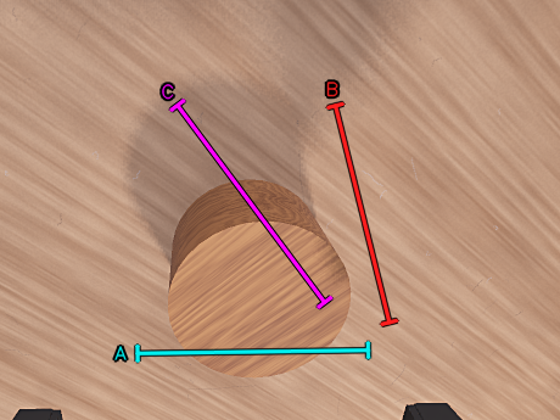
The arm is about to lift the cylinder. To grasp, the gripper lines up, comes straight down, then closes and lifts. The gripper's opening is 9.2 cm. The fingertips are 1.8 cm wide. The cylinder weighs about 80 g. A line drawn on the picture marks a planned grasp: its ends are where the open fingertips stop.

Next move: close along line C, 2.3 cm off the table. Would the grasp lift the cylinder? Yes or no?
No
